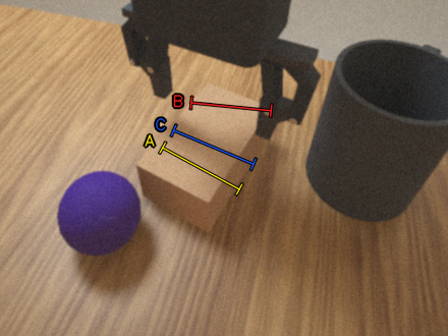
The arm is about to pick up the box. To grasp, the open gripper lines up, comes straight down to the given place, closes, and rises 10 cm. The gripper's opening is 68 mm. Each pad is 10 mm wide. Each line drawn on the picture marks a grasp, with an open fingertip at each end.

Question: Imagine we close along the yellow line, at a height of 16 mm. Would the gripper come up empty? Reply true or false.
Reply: false
